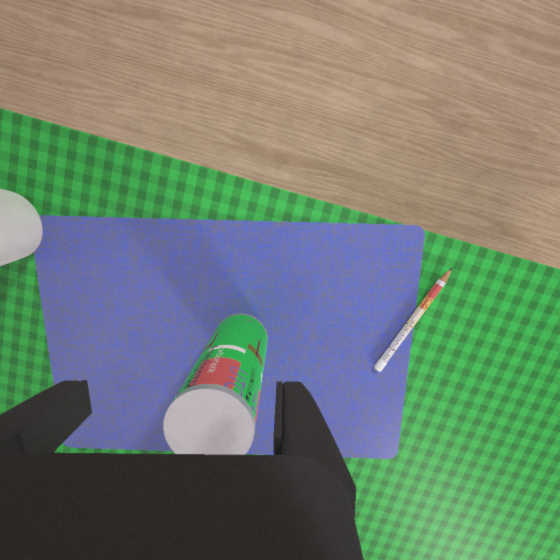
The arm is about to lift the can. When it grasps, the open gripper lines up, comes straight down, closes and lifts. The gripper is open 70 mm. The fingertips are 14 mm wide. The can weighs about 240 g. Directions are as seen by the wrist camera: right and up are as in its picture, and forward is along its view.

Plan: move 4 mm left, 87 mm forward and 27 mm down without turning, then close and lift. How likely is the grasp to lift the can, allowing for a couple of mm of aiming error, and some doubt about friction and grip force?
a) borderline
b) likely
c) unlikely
b

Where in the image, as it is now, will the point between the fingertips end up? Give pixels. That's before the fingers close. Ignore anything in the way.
[219, 385]
